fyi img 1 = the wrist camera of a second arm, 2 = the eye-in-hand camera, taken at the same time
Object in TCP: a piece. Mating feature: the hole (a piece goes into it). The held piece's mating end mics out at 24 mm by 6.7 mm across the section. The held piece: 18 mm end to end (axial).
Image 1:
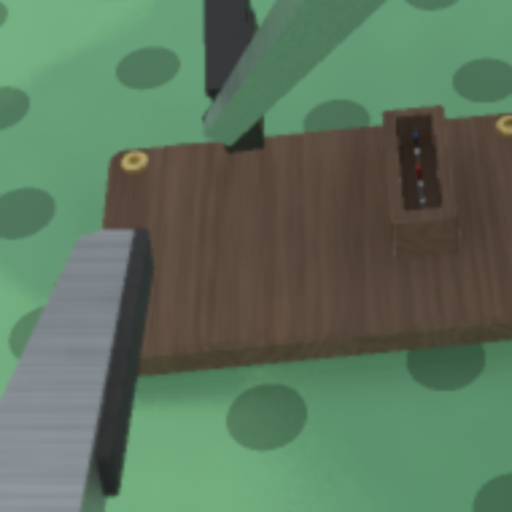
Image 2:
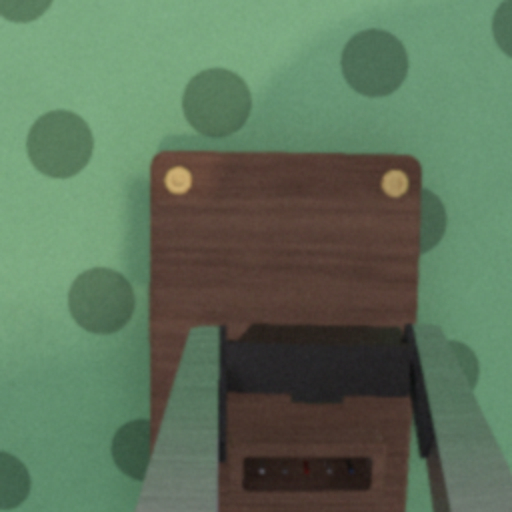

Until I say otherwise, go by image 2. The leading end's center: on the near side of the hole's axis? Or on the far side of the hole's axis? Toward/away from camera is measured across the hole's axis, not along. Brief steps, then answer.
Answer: Image 2: leading end at [325, 345], hole at [307, 474]
Image 1: leading end at [243, 96], hole at [418, 160]
Let g be the gap along the axis, d the offset away from image 2's camera, and s the offset to the right in image 2
s ≈ 9.3 mm
In image 2 it looks -19.1 mm out along the axis: 0.37 g + 0.93 d - 0.07 s = -19.1
In image 1 it looks 13.7 mm out along the axis: 0.71 g + 0.22 d + 0.67 s = 13.7
Solving: g = 19.0 mm, d = -27.4 mm
Answer: Near side
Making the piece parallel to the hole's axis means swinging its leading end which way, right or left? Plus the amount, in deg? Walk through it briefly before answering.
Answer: Leading end at [325, 345]
10 mm back along its center line: [321, 358]
If it were straight, that would be at [332, 360]
The difference has a component of 9.6 px left
At about 6.81 px/mm, that's 9.6 / 6.81 = 1.4 mm
Its tail end leans asin(1.4 / 10) = 8° that way, so its leading end points right
Answer: Left, 8°
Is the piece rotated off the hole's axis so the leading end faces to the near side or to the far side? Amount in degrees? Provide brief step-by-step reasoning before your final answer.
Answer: Leading end at [325, 345]
10 mm back along its center line: [321, 358]
If it were straight, that would be at [332, 360]
The difference has a component of 5.2 px to the near side
At about 6.57 px/mm, that's 5.2 / 6.57 = 0.8 mm
Its tail end leans asin(0.8 / 10) = 5° that way, so its leading end points to the far side
Answer: Far side, 5°
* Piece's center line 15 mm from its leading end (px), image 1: [229, 40]
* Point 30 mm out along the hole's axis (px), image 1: [406, 33]
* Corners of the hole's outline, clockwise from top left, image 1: [395, 116], [432, 113], [442, 207], [403, 211]
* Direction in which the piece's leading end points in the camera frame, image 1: [0.09, 0.66, 0.75]
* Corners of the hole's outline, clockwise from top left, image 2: [242, 456], [373, 456], [371, 490], [242, 491]
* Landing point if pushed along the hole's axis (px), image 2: [314, 322]
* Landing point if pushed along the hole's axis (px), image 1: [257, 175]
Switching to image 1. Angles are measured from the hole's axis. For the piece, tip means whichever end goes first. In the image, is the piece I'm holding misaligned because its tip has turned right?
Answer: Yes
